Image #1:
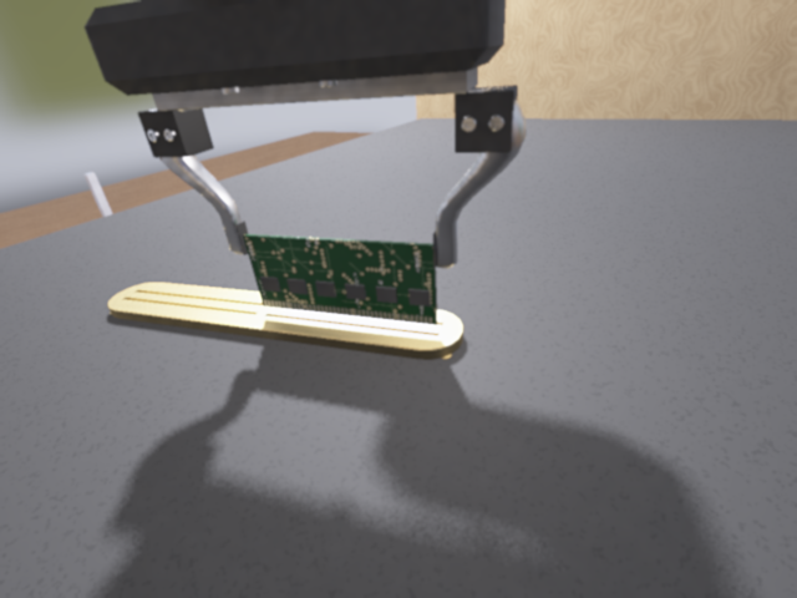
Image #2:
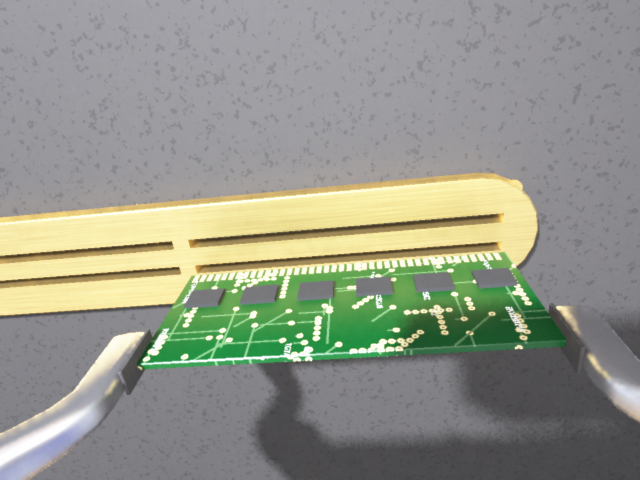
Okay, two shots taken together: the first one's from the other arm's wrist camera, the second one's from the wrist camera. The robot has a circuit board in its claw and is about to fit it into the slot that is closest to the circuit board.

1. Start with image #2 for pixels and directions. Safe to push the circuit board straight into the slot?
Yes. It's lined up and straight, so guide it straight in.
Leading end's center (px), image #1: (344, 314)
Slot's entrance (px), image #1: (346, 323)
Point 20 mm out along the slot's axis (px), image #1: (339, 285)
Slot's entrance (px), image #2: (343, 258)
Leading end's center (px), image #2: (343, 266)
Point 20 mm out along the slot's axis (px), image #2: (342, 297)
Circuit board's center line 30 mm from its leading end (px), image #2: (341, 335)
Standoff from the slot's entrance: 5 mm
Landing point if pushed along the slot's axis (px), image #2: (343, 258)
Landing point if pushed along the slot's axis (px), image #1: (346, 323)
